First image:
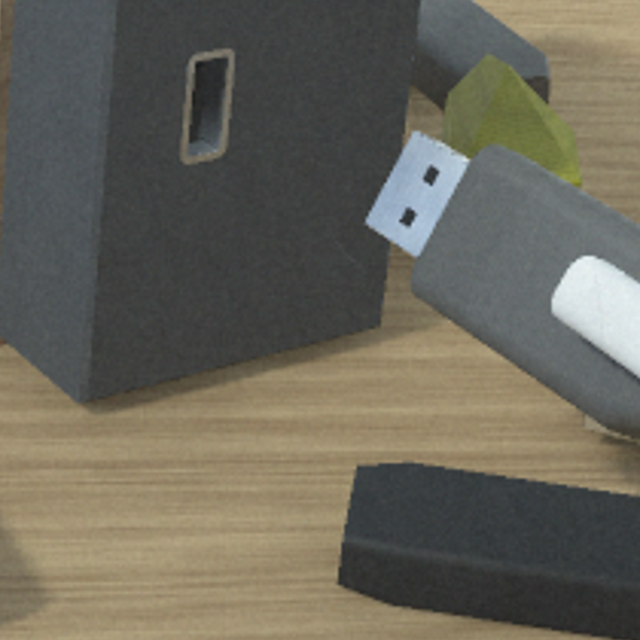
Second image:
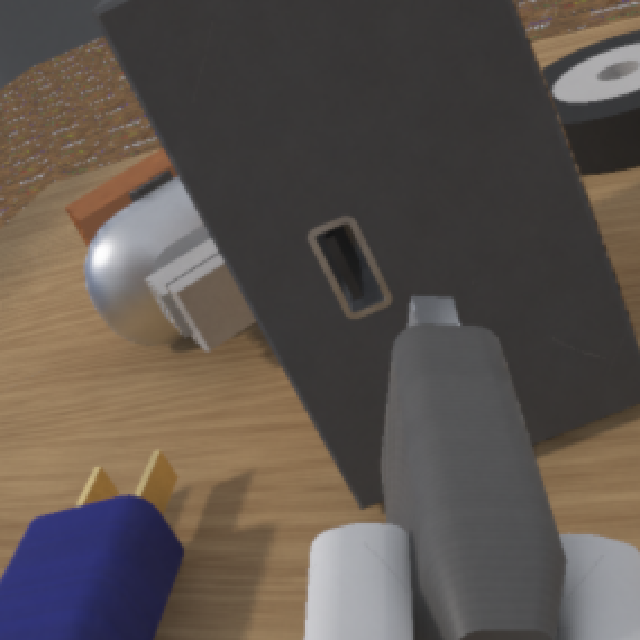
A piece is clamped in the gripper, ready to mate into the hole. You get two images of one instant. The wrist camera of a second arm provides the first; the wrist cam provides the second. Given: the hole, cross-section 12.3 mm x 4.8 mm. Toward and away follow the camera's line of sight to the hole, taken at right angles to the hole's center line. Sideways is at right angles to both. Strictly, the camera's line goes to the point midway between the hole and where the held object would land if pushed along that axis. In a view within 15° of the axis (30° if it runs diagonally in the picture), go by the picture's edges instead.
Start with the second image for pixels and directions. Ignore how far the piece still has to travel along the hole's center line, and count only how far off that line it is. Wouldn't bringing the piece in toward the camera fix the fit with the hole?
No
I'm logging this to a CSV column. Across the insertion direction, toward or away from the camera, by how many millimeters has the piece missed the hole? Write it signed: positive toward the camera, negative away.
2.5
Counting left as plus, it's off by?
-7.7 mm
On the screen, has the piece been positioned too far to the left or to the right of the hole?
It has been positioned too far to the right.
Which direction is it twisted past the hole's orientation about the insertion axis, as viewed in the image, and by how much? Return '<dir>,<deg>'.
clockwise,28
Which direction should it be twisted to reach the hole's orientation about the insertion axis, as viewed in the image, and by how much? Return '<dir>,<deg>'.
counterclockwise,28
